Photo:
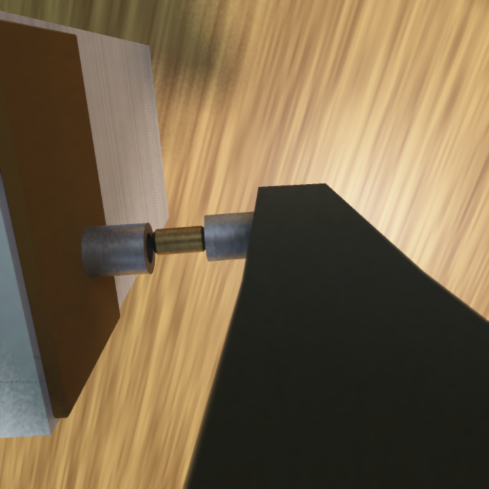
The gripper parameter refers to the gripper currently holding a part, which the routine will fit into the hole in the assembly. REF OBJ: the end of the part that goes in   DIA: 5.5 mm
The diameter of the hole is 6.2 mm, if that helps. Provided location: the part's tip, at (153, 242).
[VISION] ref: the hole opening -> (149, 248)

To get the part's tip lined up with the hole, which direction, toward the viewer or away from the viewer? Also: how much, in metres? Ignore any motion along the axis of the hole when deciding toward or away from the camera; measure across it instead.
0.0035 m toward
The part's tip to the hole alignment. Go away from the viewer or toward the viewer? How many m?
0.0035 m toward
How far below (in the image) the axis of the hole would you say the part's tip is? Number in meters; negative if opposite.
-0.0011
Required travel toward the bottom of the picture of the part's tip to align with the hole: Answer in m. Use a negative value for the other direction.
0.0011
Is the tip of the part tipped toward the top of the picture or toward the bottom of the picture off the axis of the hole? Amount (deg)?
1° down
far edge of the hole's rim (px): (152, 248)
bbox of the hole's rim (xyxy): [146, 233, 152, 263]
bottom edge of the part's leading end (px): (154, 251)
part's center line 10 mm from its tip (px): (201, 238)
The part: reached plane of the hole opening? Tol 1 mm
yes
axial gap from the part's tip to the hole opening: 0.0002 m
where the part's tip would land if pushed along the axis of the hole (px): (152, 242)
